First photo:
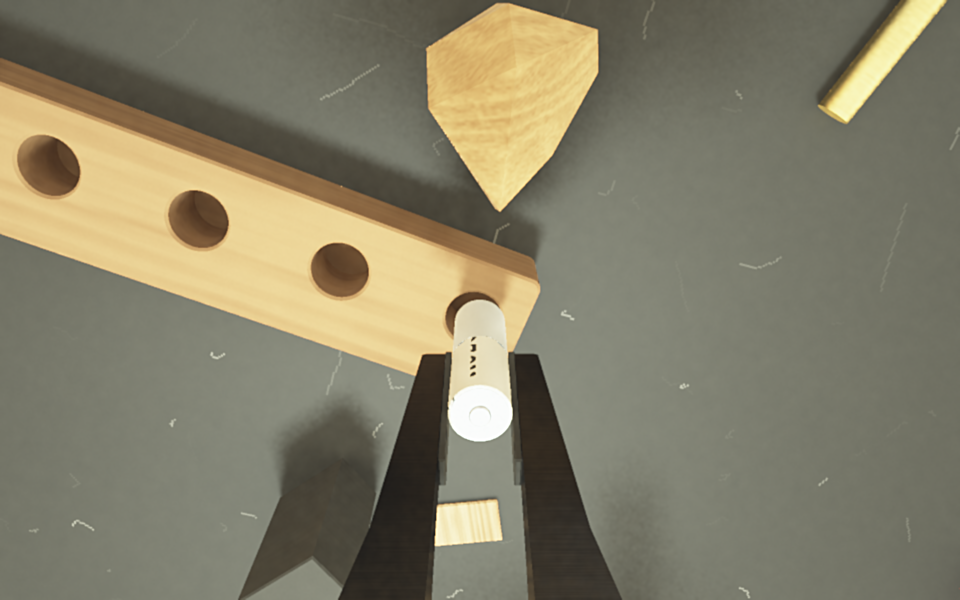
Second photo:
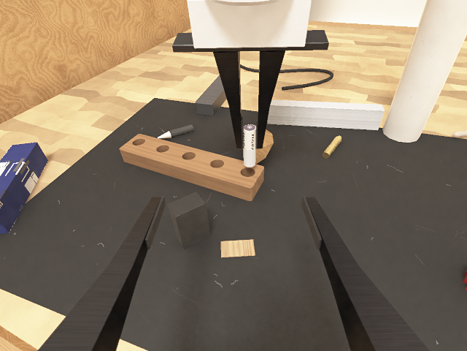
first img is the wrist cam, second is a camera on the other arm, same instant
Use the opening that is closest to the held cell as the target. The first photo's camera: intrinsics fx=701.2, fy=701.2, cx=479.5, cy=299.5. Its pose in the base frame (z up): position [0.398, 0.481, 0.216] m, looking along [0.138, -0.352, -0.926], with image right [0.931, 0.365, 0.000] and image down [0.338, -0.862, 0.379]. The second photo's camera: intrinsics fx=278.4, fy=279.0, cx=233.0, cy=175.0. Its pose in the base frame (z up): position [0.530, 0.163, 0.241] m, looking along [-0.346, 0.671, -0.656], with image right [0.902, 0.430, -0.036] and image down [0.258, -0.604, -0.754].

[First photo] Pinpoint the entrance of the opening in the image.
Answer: [473, 319]
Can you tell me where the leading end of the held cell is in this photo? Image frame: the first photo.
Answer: [480, 322]
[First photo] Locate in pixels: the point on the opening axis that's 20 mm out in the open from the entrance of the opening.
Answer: [472, 348]
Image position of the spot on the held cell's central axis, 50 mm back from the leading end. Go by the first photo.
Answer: [480, 414]
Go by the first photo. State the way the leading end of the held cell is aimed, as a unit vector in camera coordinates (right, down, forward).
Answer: [0.00, -0.38, 0.93]
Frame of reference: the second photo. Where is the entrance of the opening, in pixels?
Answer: [247, 171]
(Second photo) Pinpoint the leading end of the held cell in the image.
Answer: [249, 163]
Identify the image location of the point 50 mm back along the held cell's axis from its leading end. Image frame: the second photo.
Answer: [249, 127]
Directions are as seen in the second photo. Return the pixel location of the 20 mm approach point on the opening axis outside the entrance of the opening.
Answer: [247, 158]
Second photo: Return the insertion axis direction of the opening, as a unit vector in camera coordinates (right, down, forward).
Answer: [0.04, 0.75, 0.66]
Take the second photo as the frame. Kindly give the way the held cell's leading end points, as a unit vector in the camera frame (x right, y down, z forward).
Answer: [0.04, 0.75, 0.66]
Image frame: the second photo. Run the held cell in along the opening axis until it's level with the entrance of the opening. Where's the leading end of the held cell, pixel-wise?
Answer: [249, 170]
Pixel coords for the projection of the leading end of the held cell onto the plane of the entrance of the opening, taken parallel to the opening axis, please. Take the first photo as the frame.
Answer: [480, 309]
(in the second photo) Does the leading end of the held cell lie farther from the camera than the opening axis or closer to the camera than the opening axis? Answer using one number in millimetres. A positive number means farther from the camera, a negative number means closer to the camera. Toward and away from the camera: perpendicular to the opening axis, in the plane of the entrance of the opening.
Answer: 3
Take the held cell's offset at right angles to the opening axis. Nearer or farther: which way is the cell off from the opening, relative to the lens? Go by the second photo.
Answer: Farther
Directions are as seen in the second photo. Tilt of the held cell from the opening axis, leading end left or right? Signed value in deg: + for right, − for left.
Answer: 0
